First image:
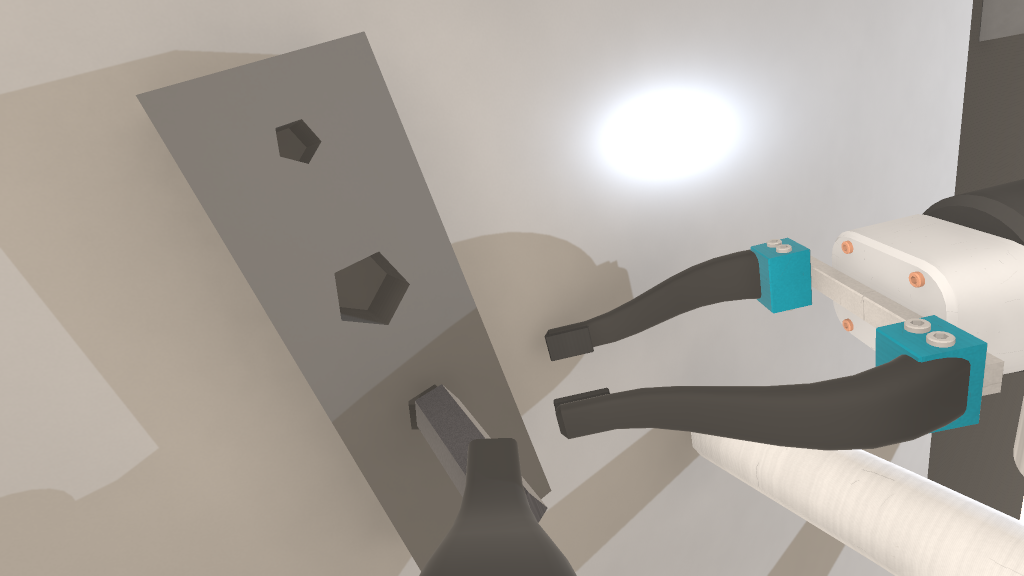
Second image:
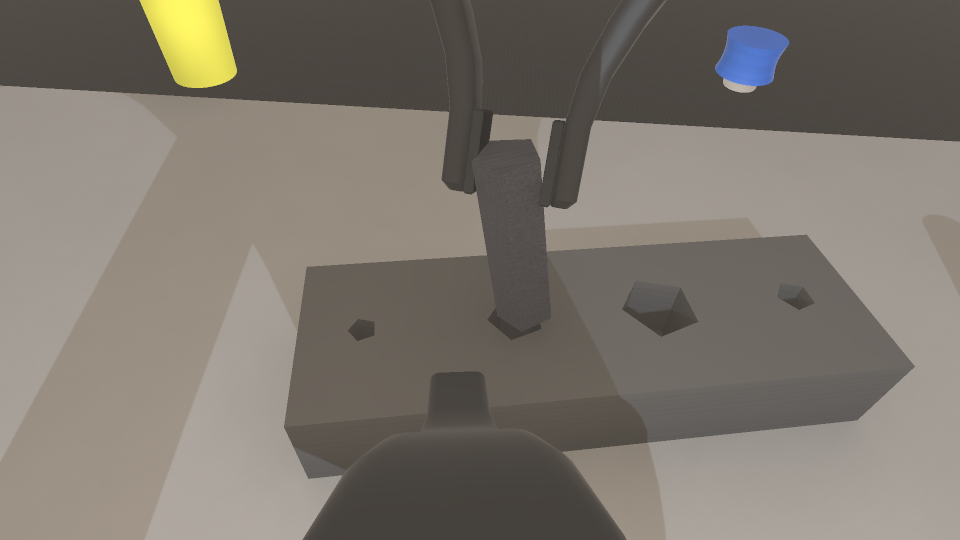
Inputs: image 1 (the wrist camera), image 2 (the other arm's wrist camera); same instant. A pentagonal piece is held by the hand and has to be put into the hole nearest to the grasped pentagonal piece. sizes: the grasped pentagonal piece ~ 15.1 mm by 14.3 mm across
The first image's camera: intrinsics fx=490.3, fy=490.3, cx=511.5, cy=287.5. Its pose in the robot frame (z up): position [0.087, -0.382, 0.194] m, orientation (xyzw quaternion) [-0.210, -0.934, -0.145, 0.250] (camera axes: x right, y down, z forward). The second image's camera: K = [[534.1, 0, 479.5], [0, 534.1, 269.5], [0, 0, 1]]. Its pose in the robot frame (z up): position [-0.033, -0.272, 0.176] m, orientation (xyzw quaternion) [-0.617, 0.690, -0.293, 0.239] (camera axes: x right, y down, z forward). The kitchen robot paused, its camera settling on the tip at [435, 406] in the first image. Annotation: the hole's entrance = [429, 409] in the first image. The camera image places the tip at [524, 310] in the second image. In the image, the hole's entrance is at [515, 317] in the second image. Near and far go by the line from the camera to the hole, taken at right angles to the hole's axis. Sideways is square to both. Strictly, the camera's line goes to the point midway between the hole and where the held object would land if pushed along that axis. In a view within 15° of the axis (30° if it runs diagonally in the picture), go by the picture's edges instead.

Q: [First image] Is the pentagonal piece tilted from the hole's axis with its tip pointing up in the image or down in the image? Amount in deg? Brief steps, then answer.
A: Tip at [435, 406]
20 mm back along its center line: [463, 444]
If it were straight, that would be at [464, 433]
The difference has a component of 9.1 px down in the image
At about 3.76 px/mm, that's 9.1 / 3.76 = 2.4 mm
Its back end leans asin(2.4 / 20) = 7° that way, so its tip points up in the image
Answer: 7° up

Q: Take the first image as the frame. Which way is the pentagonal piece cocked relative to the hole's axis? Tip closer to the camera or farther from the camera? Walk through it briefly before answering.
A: If it were straight, the pentagonal piece would be seen about 33° from end-on
It's seen about 41° from end-on
Its back end leans 41 - 33 = 8° farther from the camera, so its tip points closer to the camera
Answer: Closer
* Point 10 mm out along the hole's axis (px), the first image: [442, 421]
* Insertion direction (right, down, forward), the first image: [-0.53, -0.17, 0.83]
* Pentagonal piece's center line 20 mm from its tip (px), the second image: [518, 257]
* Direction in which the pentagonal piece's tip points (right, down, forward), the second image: [0.13, 0.73, 0.67]
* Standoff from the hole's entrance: 4.3 mm
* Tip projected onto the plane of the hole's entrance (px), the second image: [523, 320]
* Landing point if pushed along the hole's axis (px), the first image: [430, 401]
